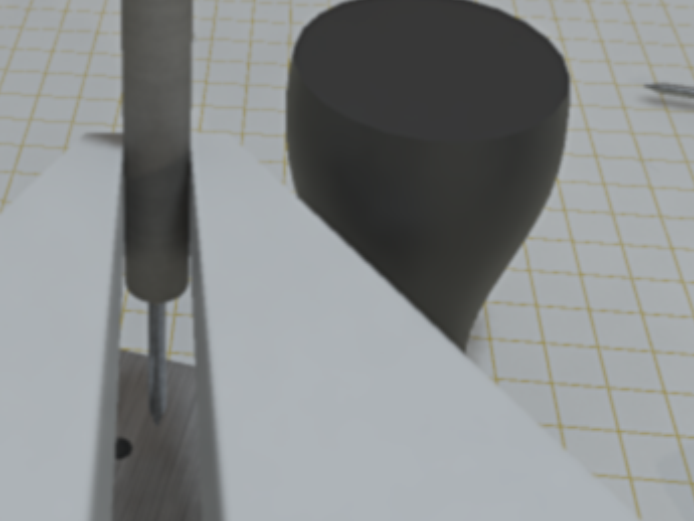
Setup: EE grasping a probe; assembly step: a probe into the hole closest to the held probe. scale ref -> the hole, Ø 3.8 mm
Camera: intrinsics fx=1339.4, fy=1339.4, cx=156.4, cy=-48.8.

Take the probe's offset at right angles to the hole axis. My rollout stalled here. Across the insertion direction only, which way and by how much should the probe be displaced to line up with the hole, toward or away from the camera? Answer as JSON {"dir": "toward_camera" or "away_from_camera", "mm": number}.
{"dir": "toward_camera", "mm": 2.4}
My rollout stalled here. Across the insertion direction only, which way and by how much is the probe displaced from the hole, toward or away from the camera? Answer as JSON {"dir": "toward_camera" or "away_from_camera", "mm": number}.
{"dir": "away_from_camera", "mm": 2.4}
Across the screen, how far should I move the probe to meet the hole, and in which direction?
5.3 mm to the left
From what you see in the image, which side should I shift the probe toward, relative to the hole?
The left
